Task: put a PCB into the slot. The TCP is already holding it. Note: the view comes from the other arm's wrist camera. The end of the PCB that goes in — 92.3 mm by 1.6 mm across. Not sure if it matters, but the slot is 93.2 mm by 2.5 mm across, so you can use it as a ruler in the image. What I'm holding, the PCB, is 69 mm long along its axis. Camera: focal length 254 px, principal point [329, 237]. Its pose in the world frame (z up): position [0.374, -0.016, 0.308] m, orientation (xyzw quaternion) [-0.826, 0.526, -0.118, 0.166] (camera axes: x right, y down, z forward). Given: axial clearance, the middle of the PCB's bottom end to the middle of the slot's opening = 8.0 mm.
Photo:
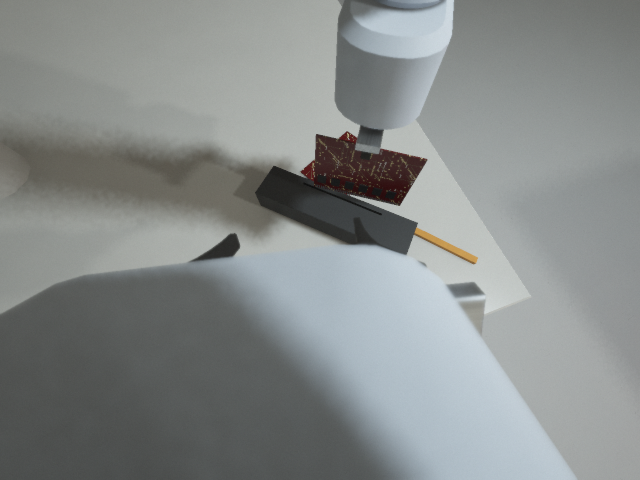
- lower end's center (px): [356, 195]
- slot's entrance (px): [341, 198]
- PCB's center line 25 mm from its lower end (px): [361, 180]
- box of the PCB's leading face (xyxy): [316, 185, 397, 205]
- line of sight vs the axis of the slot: 32.4°
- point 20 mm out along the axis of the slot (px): [342, 187]
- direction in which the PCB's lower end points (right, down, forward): [-0.08, 0.43, 0.90]
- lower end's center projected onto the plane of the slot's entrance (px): [355, 199]
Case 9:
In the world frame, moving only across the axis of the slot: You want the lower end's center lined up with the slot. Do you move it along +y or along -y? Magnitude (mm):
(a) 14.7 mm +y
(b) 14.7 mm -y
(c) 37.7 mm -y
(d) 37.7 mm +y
a
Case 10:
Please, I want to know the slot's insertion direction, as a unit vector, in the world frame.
[0.00, 0.00, -1.00]
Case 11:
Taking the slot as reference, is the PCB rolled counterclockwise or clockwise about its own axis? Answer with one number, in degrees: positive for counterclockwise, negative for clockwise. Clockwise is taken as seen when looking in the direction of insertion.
12.0
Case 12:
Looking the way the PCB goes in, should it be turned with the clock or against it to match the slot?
With it
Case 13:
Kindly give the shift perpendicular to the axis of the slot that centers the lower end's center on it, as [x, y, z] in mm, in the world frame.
[-5.3, 14.7, 0.0]
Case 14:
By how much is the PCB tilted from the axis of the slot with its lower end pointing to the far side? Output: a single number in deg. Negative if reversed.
-2.3
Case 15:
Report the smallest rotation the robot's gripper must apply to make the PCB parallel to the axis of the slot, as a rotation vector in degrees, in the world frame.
[-2, -3, 0]
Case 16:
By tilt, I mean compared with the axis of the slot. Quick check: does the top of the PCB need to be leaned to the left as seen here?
Yes.
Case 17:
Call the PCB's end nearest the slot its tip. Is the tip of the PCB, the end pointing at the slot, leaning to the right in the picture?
No
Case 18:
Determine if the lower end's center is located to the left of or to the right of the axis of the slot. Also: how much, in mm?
15.6 mm right
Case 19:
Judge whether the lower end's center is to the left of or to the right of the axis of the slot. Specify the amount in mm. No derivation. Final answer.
15.6 mm right
